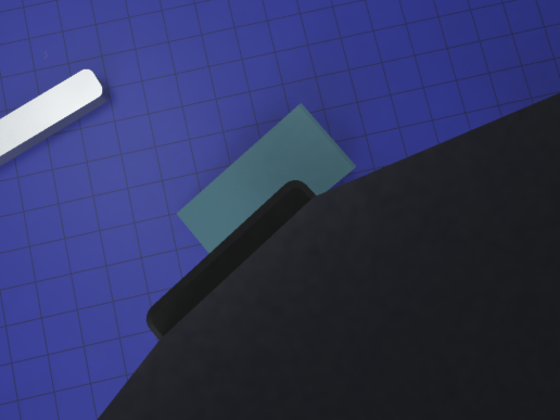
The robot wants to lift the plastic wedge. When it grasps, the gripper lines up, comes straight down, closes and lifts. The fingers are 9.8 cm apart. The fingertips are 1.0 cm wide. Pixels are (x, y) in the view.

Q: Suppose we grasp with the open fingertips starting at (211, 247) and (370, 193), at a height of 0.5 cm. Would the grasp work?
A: No.
